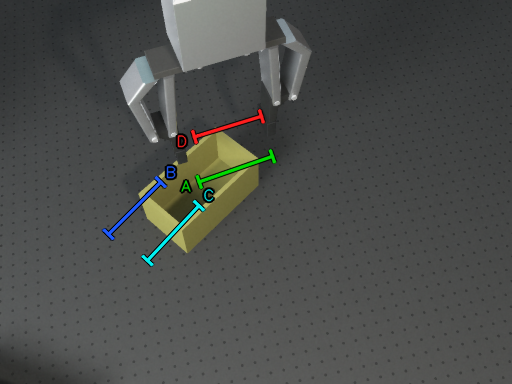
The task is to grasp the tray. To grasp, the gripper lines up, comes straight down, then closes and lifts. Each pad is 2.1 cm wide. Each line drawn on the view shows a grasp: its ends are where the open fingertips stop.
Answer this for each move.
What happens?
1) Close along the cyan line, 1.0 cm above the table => It's held firmly, and lifts cleanly.
